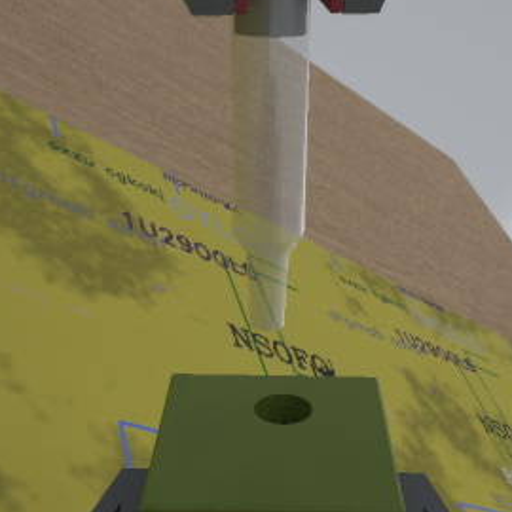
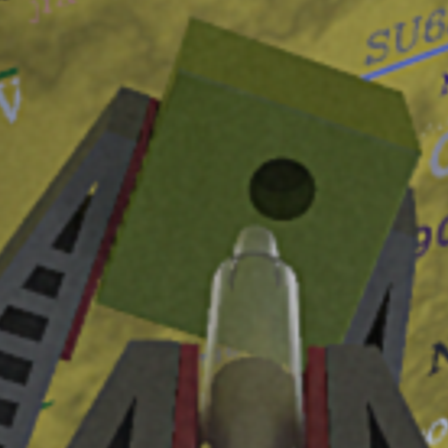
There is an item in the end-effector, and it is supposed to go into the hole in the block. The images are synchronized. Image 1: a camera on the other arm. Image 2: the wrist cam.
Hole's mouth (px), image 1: [283, 408]
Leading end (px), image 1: [266, 324]
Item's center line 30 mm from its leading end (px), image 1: [269, 103]
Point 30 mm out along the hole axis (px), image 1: [287, 216]
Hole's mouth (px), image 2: [282, 189]
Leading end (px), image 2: [255, 244]
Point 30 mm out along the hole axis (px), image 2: [284, 283]
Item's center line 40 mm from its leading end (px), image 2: [251, 406]
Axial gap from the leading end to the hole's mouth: 1.5 cm
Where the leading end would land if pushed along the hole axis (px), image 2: [257, 199]
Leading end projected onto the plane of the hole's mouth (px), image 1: [265, 417]

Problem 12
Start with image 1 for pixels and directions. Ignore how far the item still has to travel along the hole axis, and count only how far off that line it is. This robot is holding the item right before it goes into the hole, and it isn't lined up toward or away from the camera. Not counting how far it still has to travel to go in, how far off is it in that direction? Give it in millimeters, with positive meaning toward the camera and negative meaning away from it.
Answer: +2 mm

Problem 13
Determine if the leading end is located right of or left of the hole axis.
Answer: Left

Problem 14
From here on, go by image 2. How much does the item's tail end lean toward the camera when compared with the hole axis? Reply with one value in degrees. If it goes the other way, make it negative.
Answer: 0
